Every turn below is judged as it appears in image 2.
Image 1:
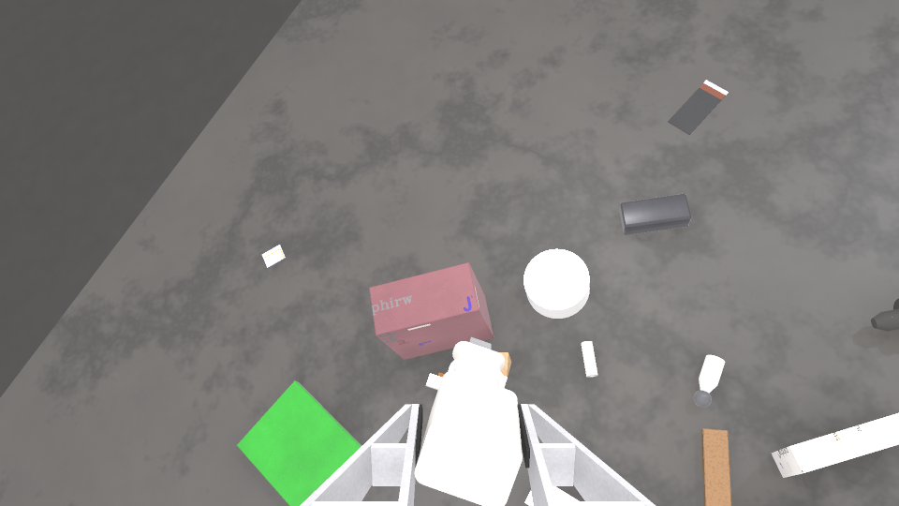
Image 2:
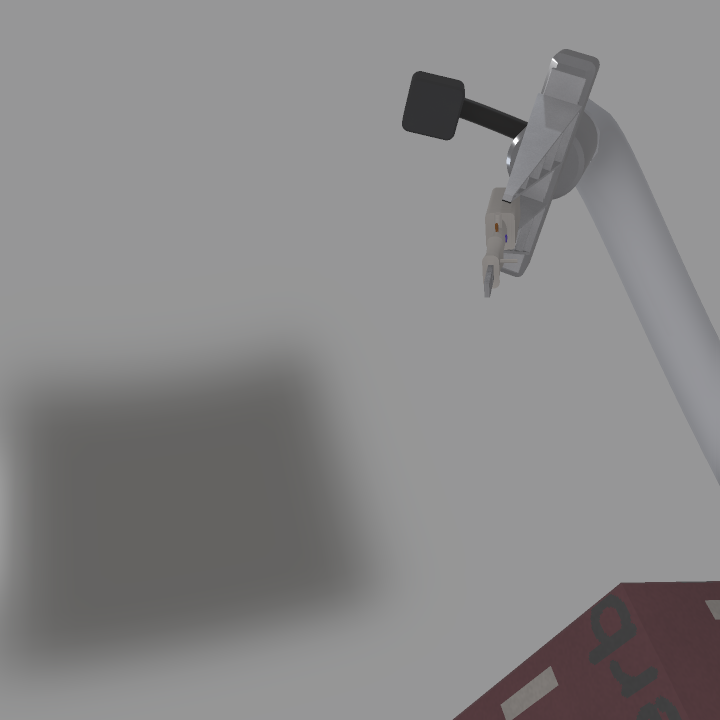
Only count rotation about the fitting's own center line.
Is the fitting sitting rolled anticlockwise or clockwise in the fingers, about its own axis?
anticlockwise

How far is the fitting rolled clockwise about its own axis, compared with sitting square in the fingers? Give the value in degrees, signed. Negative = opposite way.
-18.3
